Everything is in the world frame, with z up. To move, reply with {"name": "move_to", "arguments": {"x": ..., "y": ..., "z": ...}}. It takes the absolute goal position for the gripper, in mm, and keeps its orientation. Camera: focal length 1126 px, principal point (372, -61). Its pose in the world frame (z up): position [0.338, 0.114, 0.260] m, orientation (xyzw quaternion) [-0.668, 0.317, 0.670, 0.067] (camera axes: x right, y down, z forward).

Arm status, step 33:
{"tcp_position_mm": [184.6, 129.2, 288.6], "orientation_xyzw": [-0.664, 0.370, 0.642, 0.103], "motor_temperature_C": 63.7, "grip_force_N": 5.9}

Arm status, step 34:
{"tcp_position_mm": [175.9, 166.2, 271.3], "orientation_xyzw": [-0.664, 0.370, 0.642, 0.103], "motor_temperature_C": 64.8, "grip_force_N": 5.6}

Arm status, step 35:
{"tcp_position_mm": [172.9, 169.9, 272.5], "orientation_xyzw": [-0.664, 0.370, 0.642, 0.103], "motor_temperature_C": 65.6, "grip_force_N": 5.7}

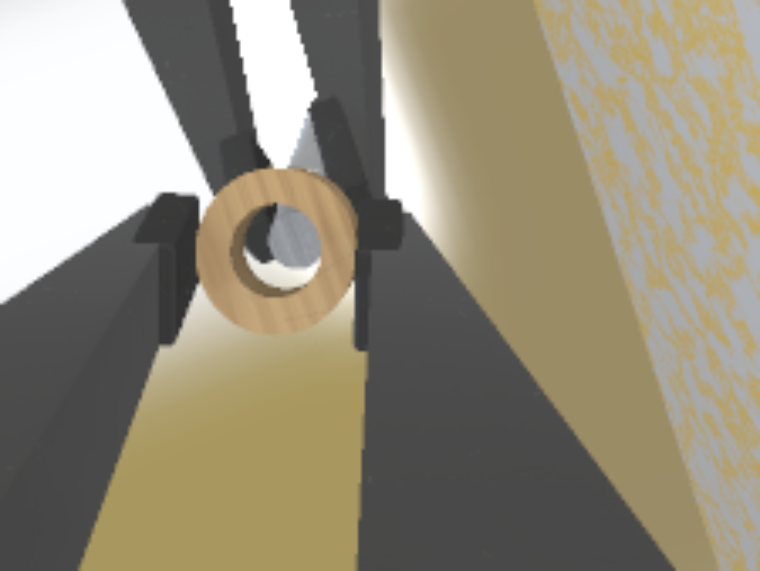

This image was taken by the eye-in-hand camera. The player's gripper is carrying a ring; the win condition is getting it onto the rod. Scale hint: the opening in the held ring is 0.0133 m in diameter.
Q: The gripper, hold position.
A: {"name": "move_to", "arguments": {"x": 172.9, "y": 169.9, "z": 272.5}}
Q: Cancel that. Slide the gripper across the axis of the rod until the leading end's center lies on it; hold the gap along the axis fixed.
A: {"name": "move_to", "arguments": {"x": 172.6, "y": 169.1, "z": 271.2}}
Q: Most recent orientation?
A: [-0.664, 0.370, 0.642, 0.103]
